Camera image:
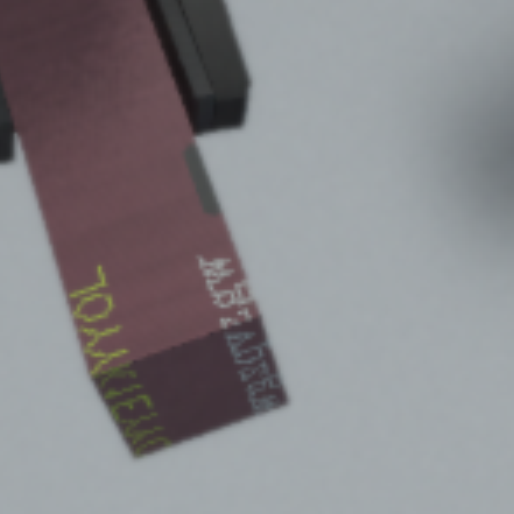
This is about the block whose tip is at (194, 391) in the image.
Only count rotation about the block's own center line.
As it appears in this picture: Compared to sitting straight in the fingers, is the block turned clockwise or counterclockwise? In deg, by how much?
17.0° counterclockwise
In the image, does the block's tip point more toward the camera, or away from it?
toward
